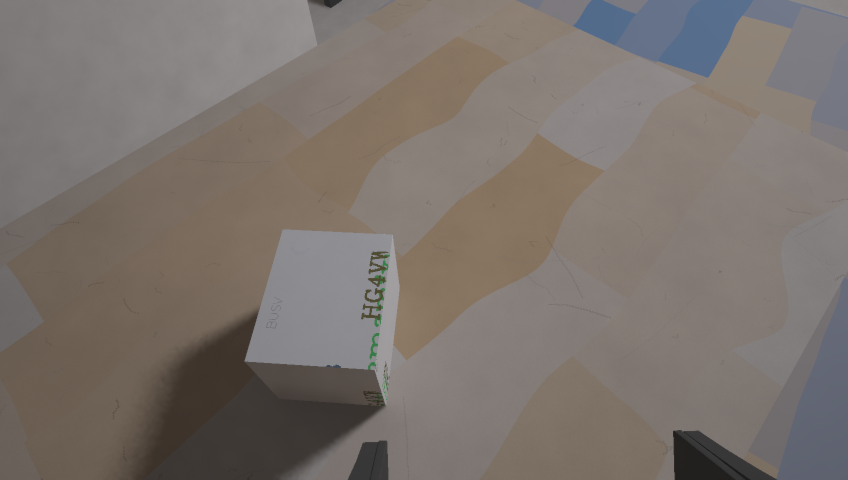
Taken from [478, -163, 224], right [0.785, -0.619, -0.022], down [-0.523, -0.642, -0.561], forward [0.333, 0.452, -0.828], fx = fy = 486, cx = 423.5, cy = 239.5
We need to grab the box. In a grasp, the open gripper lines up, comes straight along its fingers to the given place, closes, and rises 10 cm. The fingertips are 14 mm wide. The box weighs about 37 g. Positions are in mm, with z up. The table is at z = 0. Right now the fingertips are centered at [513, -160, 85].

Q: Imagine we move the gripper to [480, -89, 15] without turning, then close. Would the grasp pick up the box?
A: No

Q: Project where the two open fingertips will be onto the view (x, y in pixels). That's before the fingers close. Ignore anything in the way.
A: [242, 405] and [417, 398]
